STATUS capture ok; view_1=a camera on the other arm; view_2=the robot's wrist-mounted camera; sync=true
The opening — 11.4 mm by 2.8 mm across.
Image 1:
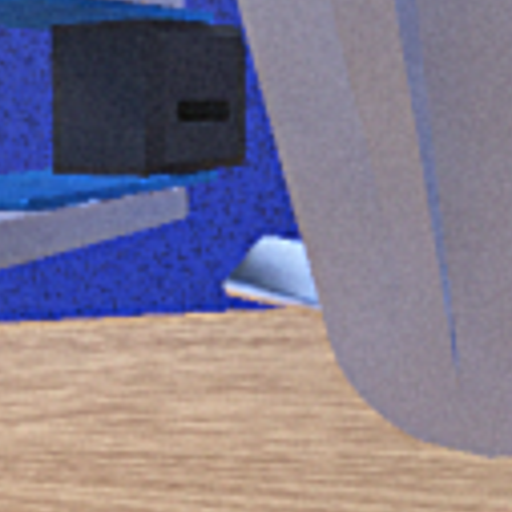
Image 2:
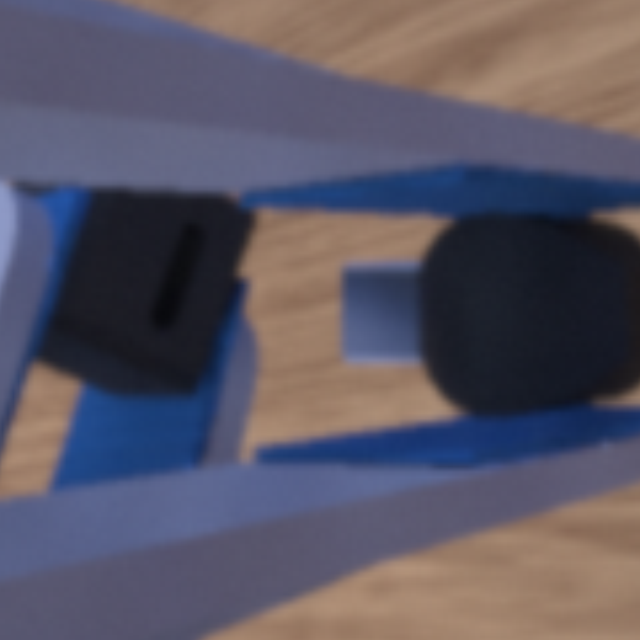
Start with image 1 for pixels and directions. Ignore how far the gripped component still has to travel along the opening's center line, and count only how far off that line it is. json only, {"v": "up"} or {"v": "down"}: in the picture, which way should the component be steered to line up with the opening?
{"v": "up"}
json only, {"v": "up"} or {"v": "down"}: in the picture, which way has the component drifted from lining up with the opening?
{"v": "down"}
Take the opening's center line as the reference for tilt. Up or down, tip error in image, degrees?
Up 5°
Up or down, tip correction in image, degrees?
Down 5°
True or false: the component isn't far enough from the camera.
False
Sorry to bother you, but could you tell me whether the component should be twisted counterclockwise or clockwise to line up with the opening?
Clockwise
